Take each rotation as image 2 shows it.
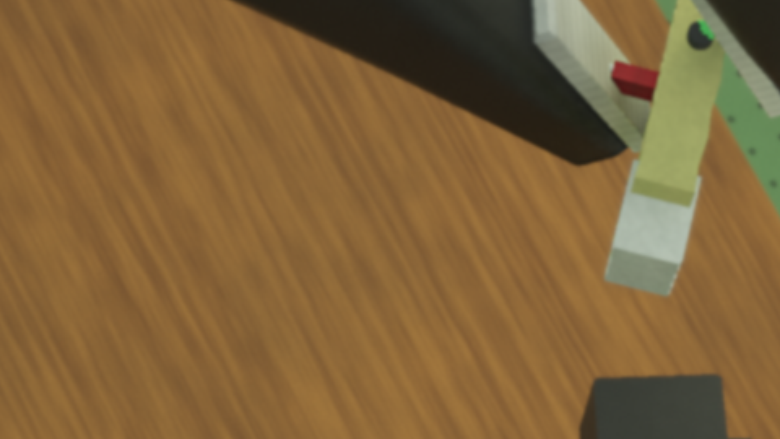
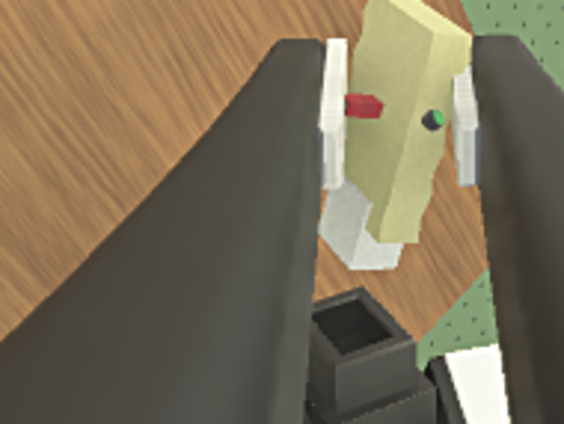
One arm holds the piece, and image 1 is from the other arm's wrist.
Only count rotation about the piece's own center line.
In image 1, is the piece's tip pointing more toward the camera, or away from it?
Toward
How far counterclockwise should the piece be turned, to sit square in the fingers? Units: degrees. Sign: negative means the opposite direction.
-29.7
